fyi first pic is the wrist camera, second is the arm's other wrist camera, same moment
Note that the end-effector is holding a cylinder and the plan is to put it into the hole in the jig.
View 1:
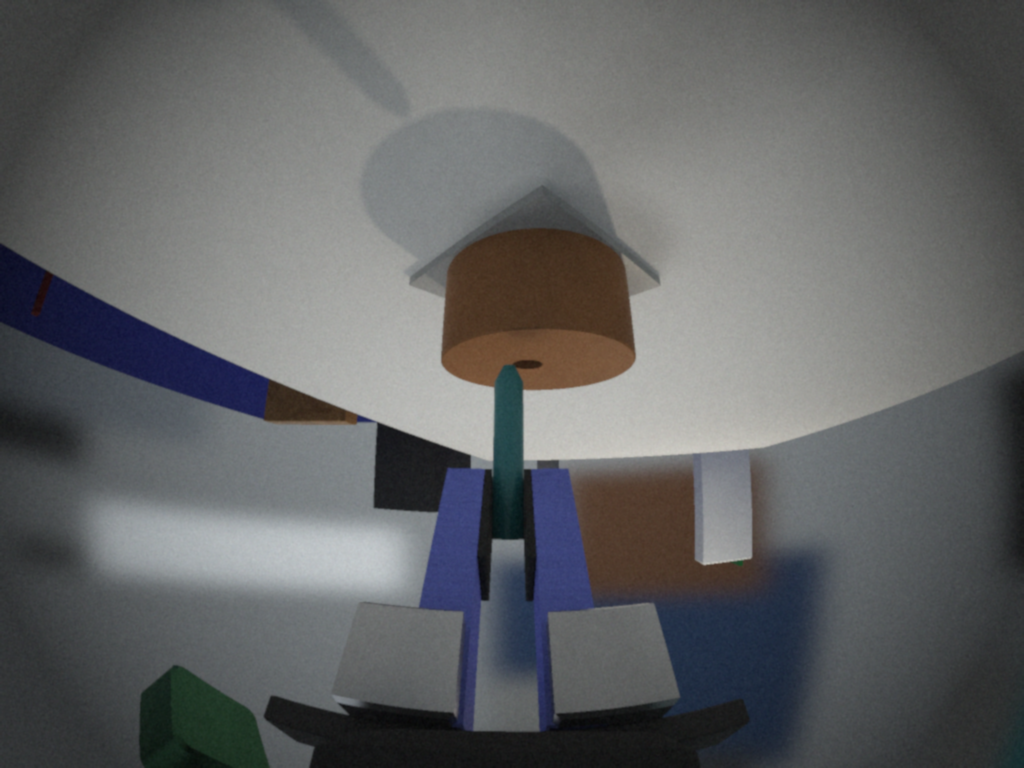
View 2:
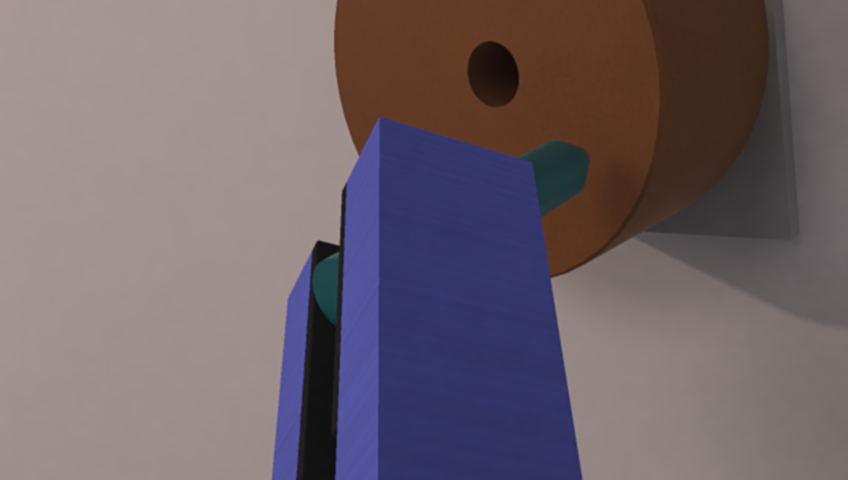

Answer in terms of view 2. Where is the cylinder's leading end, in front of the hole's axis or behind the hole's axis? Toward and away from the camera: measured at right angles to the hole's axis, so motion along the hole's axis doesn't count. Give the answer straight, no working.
In front
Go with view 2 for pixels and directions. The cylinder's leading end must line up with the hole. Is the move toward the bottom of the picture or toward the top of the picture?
Up
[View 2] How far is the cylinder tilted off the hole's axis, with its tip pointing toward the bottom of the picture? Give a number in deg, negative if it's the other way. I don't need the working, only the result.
-4
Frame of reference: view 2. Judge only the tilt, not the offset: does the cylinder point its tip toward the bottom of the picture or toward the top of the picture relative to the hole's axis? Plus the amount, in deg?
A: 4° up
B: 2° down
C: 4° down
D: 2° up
A
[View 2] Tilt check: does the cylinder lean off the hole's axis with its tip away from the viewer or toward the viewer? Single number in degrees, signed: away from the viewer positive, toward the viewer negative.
3
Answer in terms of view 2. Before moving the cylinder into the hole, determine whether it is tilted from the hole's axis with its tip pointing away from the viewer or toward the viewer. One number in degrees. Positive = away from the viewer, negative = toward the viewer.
3
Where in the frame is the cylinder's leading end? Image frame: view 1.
[509, 366]
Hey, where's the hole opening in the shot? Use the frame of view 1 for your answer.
[527, 364]
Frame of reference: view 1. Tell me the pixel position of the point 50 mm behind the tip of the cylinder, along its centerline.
[507, 517]
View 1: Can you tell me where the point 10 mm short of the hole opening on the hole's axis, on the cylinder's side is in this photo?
[527, 388]
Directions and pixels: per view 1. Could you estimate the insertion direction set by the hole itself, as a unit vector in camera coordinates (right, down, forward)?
[0.00, -0.96, 0.26]
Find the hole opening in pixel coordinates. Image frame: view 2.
[492, 74]
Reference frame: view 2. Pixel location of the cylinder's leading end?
[578, 158]
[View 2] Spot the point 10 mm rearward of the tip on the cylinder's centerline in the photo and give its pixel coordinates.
[546, 177]
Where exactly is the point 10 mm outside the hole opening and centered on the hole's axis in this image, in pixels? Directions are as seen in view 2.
[457, 84]
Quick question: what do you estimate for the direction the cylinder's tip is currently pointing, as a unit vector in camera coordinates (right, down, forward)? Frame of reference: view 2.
[0.62, -0.35, 0.70]
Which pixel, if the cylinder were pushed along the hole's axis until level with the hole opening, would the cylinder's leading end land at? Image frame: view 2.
[609, 145]
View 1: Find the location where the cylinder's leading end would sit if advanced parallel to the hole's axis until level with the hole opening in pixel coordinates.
[509, 341]
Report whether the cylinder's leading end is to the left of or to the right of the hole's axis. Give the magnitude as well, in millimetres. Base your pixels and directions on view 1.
Left, 7 mm
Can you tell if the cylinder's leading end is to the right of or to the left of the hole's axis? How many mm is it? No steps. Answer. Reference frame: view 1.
Left, 7 mm
